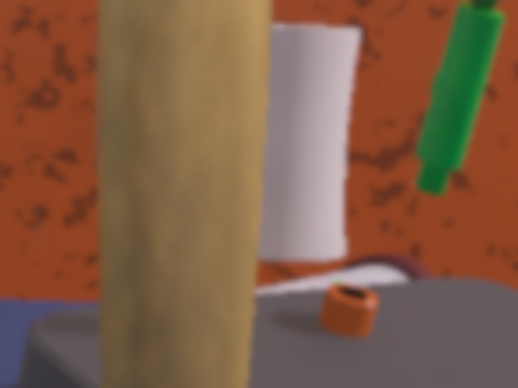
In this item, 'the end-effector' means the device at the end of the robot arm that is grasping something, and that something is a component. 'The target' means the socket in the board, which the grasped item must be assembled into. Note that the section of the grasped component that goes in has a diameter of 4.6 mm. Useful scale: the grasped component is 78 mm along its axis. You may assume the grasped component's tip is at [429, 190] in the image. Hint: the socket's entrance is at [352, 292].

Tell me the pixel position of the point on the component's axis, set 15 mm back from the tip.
[456, 95]
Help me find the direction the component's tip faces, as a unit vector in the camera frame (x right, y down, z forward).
[-0.26, 0.91, 0.33]
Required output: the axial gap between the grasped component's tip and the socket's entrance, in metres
0.0203
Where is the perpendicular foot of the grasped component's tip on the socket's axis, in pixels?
[383, 170]
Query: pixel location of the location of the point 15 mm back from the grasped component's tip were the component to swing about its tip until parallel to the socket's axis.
[454, 96]
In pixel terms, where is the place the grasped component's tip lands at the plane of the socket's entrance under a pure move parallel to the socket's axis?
[396, 313]
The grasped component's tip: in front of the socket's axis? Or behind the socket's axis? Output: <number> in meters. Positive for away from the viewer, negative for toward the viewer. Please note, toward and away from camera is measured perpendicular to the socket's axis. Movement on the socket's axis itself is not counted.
-0.0042
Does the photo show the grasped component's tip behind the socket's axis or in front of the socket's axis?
In front
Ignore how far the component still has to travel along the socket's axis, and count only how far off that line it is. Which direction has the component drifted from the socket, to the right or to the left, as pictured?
It has drifted to the right.
